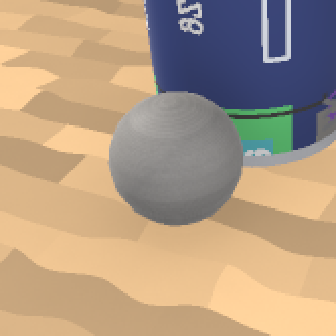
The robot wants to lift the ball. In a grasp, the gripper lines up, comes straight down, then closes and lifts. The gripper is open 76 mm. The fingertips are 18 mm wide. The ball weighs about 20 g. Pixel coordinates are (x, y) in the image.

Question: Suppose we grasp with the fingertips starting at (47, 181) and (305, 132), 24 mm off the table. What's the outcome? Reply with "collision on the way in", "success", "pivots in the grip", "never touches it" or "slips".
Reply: success
